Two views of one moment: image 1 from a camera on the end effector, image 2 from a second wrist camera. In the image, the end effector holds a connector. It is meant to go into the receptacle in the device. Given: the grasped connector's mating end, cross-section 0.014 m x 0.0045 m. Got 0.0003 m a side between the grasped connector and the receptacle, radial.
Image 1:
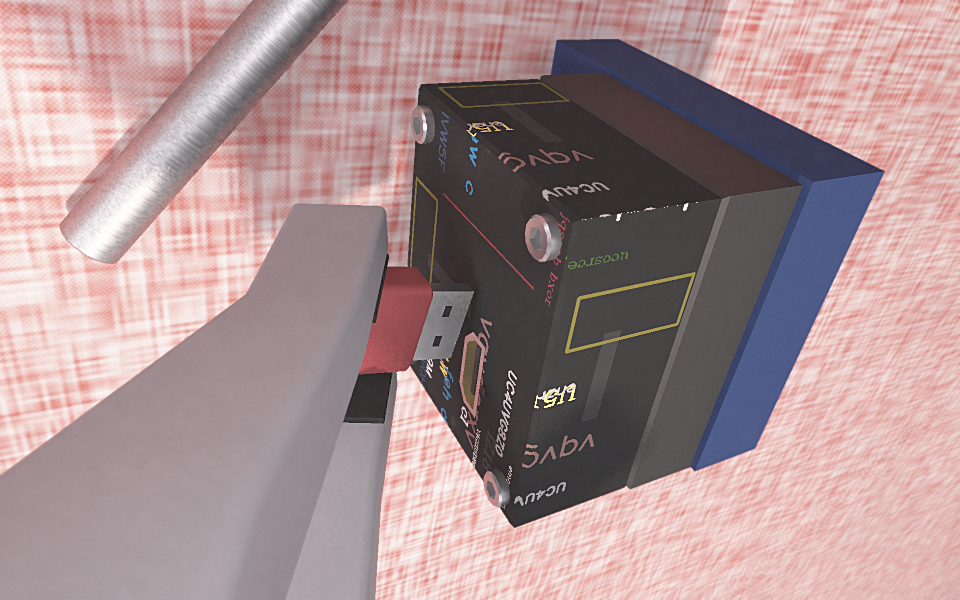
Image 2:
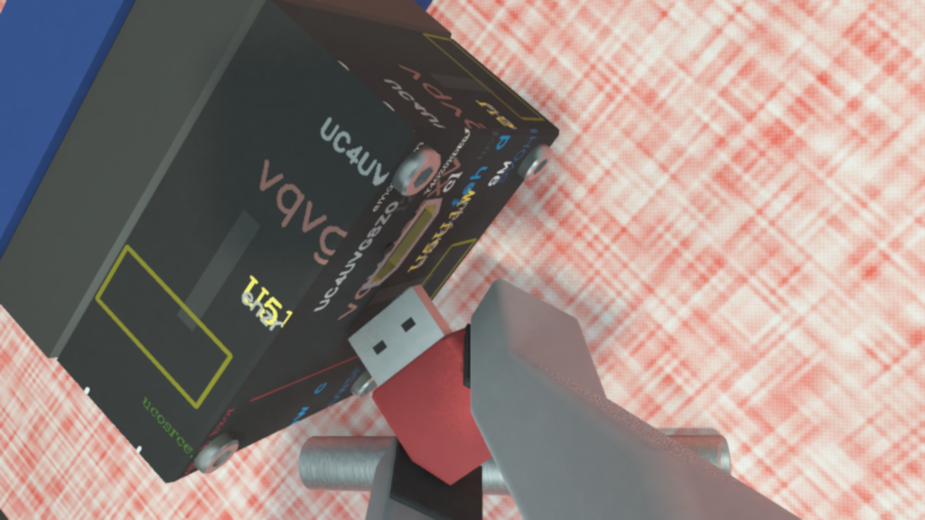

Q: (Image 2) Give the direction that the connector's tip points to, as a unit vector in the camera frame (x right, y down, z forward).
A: [-0.56, -0.81, 0.18]
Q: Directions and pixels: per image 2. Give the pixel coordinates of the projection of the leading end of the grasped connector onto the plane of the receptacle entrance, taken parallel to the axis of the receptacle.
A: (372, 297)
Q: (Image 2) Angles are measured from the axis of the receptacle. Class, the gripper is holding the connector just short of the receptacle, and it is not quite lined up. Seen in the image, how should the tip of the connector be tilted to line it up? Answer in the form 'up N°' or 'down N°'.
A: down 12°
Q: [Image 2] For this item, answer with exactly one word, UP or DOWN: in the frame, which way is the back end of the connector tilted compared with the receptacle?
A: DOWN
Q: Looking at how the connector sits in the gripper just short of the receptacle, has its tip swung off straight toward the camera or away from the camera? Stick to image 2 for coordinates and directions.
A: Its tip has swung 4° toward the camera.
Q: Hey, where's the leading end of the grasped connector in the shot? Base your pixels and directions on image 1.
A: (457, 318)
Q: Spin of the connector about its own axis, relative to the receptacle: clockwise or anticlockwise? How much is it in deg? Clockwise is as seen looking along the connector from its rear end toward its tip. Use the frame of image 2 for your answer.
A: 0 deg
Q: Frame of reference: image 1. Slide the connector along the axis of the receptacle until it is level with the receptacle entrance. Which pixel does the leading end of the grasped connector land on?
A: (471, 315)
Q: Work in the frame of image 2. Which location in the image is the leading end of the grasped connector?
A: (386, 309)
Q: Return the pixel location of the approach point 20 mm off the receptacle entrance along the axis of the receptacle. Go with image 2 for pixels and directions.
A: (506, 338)
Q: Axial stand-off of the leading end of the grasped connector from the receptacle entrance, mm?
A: 2.9 mm
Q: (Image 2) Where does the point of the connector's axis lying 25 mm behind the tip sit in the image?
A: (479, 451)
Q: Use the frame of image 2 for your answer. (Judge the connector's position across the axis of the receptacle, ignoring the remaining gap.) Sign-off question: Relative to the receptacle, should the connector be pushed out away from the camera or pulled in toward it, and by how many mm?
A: In toward the camera, 7.0 mm
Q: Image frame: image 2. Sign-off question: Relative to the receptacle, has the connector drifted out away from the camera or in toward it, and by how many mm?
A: Out away from the camera, 7.0 mm
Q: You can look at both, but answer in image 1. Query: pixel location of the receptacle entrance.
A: (471, 371)
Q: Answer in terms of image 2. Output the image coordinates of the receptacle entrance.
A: (405, 243)
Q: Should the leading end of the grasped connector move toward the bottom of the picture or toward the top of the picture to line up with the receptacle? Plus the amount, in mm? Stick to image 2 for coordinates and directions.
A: up, 9.0 mm
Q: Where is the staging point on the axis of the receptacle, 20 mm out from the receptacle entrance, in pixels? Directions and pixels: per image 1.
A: (367, 397)
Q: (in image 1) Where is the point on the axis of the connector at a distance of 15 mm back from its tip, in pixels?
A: (380, 320)
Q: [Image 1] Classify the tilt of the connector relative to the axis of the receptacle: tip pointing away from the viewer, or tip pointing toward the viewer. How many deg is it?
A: away, 10 deg
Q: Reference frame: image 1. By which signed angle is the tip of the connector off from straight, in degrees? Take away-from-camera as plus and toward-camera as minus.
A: +10°
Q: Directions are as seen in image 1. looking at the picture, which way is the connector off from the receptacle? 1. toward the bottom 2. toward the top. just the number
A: 2
